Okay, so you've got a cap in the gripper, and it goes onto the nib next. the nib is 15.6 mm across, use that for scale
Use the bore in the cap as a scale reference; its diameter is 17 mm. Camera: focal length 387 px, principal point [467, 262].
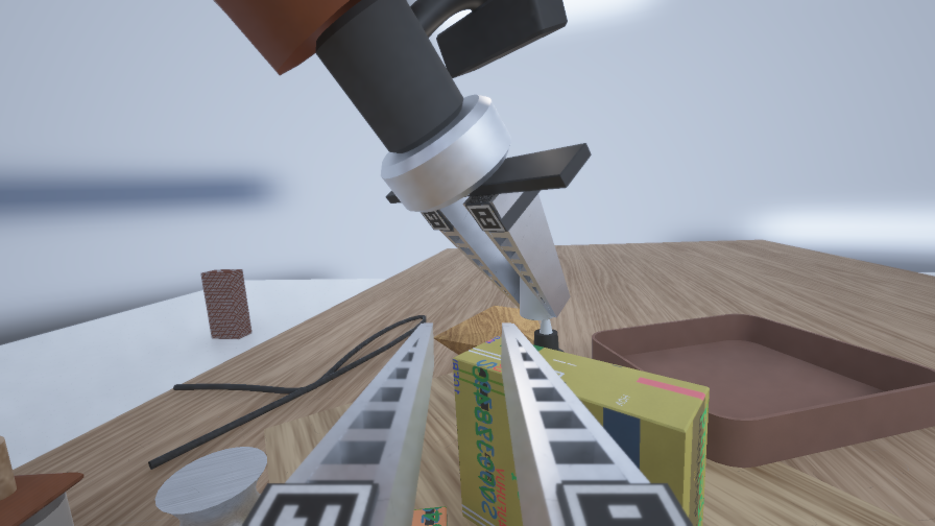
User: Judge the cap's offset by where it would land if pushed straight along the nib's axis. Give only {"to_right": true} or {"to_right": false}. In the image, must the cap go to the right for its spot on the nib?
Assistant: {"to_right": true}
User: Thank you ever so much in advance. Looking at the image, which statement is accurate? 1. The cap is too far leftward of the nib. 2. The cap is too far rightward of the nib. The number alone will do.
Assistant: 1
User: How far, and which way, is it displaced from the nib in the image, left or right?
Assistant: 5 mm left
